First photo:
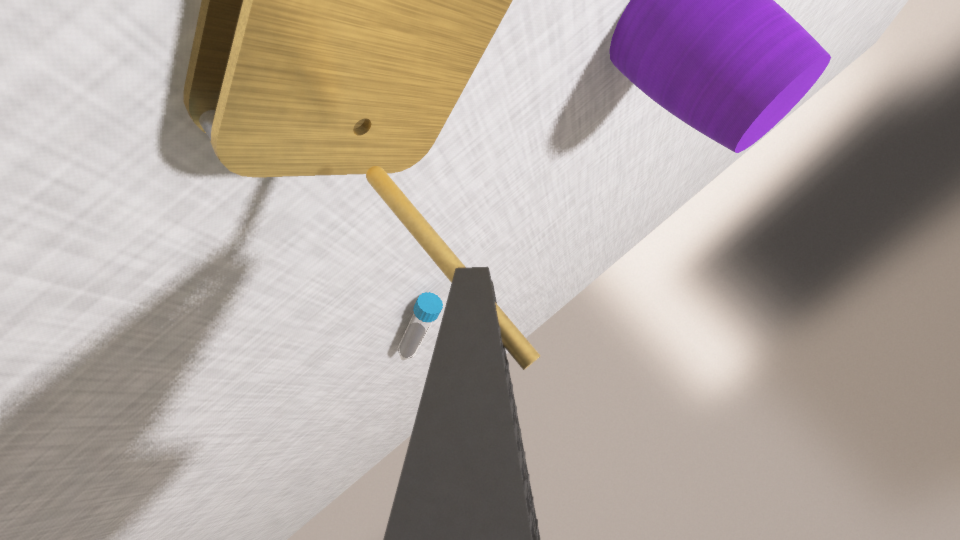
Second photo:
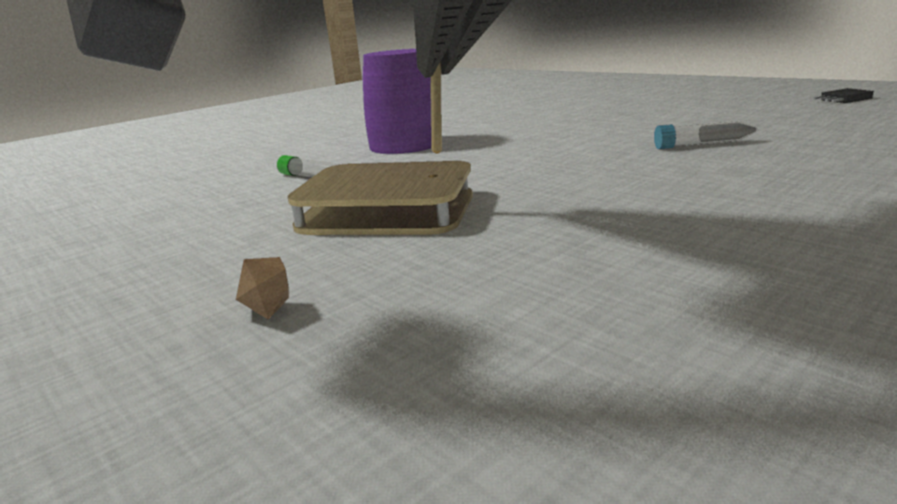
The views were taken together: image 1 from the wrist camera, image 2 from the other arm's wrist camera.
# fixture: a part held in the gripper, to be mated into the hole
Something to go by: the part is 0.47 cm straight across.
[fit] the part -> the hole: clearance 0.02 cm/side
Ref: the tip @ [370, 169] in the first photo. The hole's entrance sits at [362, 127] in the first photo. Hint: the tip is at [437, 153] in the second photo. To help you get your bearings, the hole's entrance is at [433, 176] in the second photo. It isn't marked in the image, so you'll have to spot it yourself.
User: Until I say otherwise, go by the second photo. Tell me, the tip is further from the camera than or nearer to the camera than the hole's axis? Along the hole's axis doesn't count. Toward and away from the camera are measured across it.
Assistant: nearer
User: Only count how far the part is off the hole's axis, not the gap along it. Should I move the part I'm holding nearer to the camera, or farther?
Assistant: I should move it farther.
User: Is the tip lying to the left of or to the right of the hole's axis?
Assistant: right
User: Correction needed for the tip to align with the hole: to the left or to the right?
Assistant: left
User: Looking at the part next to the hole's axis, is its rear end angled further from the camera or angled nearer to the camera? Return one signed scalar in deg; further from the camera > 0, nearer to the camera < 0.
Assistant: 4
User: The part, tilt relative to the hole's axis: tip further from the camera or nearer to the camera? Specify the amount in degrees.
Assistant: nearer, 4°
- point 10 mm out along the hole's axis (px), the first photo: [384, 153]
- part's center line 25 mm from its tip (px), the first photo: [434, 245]
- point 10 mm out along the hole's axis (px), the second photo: [431, 155]
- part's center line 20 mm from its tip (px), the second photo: [436, 109]
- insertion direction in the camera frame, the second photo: [0.08, 0.92, 0.38]
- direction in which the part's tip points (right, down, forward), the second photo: [0.01, 0.95, 0.32]
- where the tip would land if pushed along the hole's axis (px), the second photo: [439, 178]
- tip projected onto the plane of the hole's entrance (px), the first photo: [345, 138]
